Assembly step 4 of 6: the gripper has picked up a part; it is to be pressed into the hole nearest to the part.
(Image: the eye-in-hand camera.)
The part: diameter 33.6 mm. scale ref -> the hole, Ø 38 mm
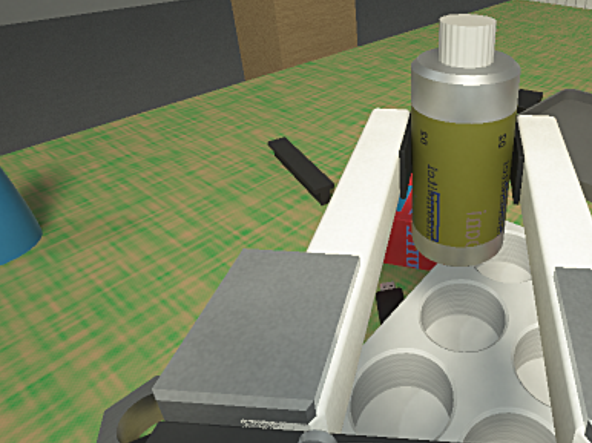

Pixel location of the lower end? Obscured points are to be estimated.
[457, 238]
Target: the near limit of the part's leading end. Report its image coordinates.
[455, 266]
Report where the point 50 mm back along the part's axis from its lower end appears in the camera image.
[463, 115]
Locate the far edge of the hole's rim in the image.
[464, 281]
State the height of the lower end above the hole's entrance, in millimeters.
52.6 mm
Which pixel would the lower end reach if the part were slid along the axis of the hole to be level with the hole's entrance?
[453, 337]
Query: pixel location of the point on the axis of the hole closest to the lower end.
[468, 217]
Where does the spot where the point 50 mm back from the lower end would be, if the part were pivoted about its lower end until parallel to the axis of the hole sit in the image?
[463, 116]
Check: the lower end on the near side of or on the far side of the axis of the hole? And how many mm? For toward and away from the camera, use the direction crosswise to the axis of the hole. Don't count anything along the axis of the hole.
near side, 13.4 mm
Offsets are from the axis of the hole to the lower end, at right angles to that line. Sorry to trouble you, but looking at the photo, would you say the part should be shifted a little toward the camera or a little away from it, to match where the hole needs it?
away
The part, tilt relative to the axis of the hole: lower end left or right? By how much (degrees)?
0.0°
